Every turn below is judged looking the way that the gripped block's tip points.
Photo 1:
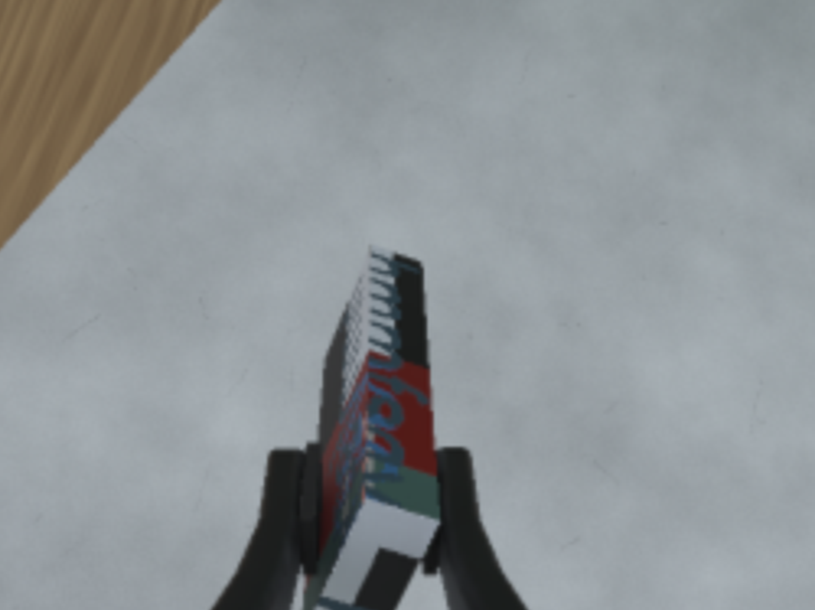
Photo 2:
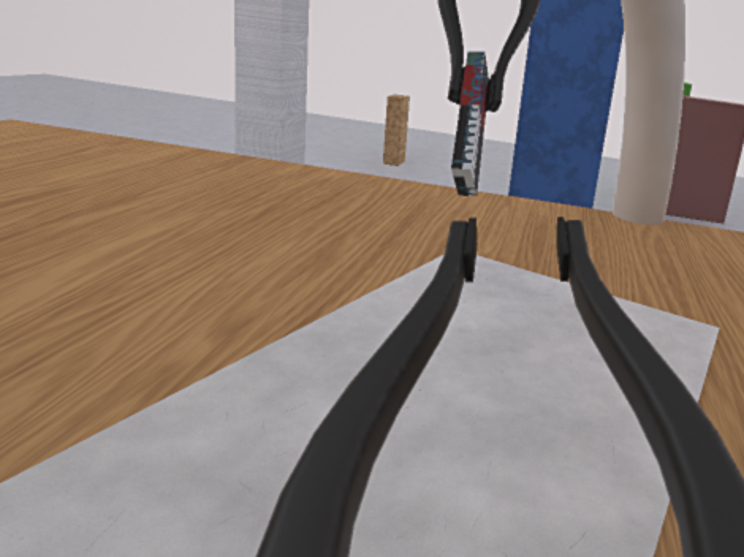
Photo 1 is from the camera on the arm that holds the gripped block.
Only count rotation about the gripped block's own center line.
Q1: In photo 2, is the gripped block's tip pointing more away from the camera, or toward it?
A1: toward
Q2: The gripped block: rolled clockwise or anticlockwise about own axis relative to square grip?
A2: clockwise
